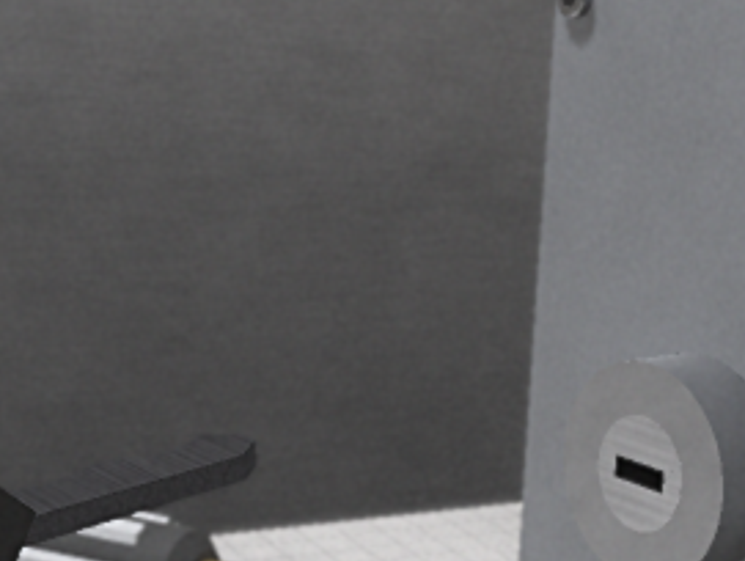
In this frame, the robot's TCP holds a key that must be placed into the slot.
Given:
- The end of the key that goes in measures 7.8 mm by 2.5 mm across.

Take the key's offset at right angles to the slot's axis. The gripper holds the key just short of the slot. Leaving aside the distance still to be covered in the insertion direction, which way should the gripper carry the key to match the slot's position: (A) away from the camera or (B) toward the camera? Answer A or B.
A

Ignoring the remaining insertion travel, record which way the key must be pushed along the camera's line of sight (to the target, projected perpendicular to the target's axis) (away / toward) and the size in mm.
Away, 5.4 mm

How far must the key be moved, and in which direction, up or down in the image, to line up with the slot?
9.3 mm down

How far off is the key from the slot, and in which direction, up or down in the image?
9.3 mm up

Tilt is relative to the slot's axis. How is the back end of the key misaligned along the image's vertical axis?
Tilted down

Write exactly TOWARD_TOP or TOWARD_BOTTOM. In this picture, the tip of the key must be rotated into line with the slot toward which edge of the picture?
TOWARD_BOTTOM

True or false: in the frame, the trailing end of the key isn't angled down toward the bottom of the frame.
False

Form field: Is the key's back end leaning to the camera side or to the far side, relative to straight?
The back end leans 2.8° to the far side.
